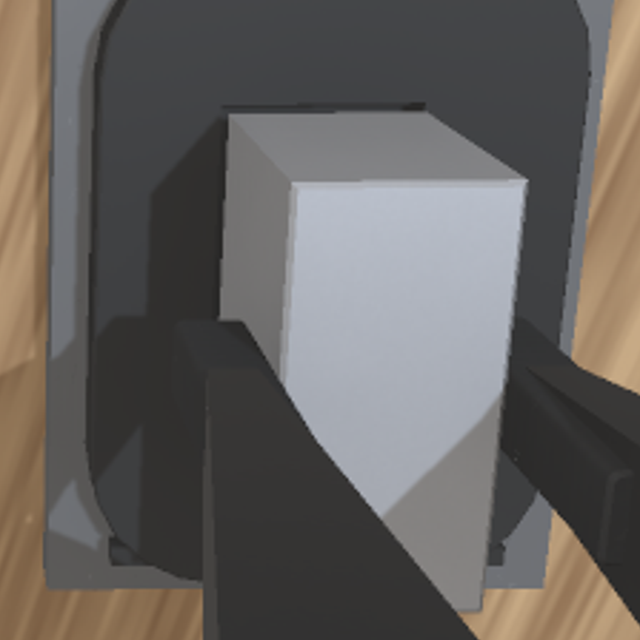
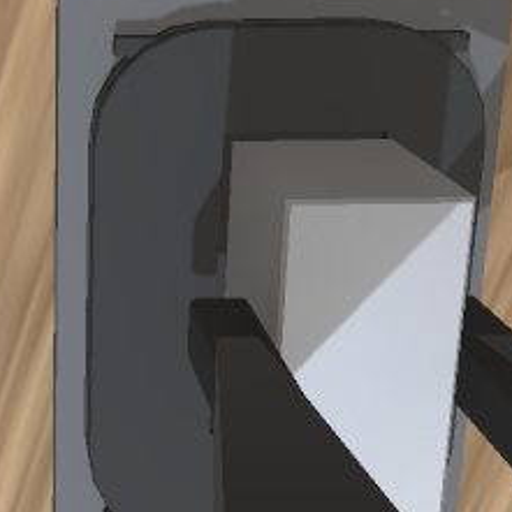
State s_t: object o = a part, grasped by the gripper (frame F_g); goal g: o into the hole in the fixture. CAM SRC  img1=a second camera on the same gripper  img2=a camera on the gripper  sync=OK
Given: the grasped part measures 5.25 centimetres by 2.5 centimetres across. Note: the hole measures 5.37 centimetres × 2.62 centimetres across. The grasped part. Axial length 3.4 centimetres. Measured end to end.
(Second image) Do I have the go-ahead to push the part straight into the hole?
Yes. It's lined up and straight, so slide it straight in.
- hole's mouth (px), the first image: (310, 297)
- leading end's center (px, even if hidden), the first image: (313, 302)
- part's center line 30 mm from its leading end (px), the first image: (382, 394)
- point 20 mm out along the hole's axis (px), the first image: (353, 353)
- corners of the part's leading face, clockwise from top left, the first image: (232, 117), (419, 115), (388, 476), (215, 476)
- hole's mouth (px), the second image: (295, 288)
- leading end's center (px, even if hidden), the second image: (300, 293)
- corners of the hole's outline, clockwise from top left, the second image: (223, 132), (387, 130), (362, 433), (209, 434)
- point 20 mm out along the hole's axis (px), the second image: (329, 335)
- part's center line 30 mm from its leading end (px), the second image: (357, 370)
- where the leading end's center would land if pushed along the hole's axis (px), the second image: (296, 288)
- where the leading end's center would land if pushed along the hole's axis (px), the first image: (308, 296)
